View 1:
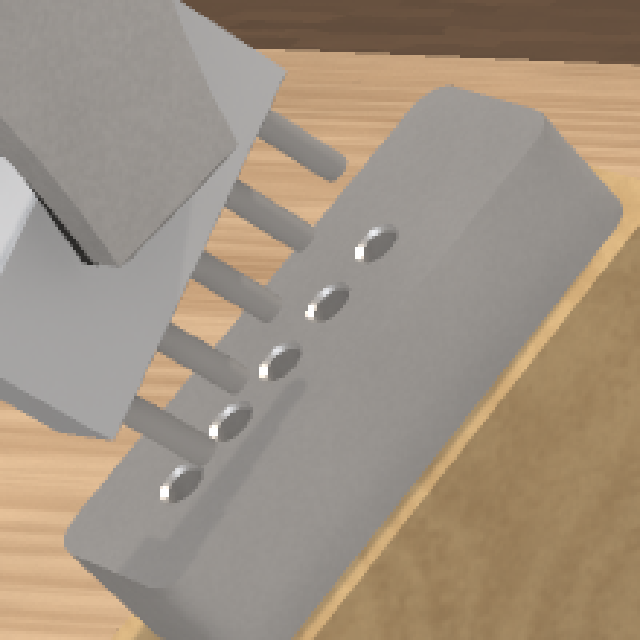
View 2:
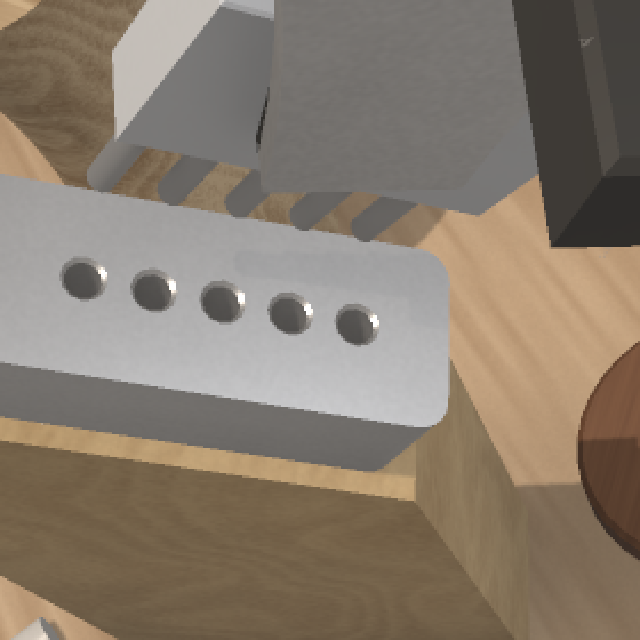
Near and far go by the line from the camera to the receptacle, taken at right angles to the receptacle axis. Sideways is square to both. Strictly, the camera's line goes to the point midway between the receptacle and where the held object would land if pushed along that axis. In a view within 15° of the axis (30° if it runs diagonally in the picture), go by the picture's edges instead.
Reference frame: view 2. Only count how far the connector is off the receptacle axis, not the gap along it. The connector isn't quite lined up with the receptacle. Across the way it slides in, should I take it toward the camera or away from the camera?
toward

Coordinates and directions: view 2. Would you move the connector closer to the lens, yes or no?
Yes

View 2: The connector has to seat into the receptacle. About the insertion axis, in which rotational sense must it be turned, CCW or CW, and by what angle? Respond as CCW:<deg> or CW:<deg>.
CW:7.3

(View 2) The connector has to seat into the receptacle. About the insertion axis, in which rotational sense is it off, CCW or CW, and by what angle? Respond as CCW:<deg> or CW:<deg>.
CCW:7.3

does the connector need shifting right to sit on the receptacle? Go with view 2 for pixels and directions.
yes

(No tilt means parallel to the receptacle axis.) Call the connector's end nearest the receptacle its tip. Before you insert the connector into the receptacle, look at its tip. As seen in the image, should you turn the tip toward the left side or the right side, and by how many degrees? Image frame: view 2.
The right side, 11.4 degrees

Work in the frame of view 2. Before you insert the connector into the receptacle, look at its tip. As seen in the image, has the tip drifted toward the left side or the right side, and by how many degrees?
The left side, 11.4 degrees
